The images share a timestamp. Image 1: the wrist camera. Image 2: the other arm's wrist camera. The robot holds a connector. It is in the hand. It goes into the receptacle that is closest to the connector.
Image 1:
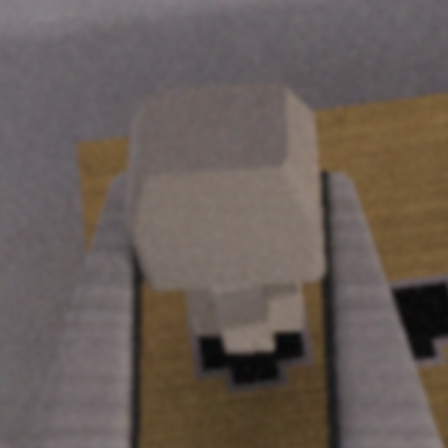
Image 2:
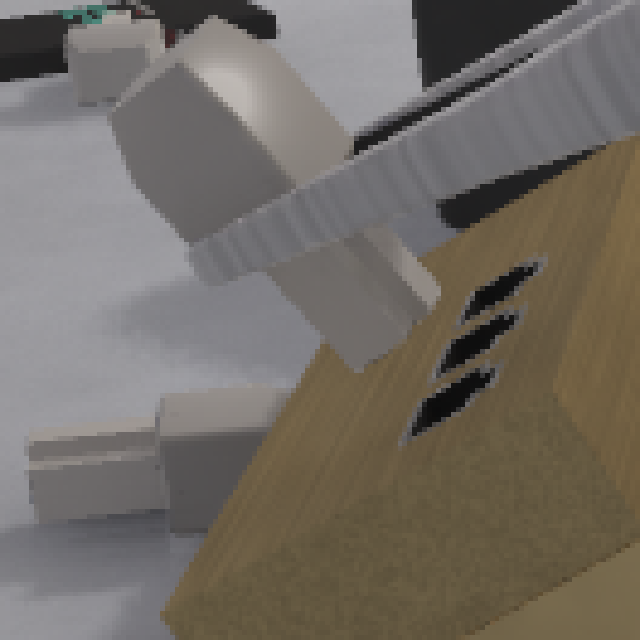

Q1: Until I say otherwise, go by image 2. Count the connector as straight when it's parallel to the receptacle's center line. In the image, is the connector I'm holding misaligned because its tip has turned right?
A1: Yes
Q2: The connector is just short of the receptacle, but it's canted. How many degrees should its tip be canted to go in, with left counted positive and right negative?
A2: +7°
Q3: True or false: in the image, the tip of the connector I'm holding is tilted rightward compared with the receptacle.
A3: True
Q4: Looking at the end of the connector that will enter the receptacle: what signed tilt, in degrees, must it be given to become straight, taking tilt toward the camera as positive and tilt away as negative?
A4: 2°
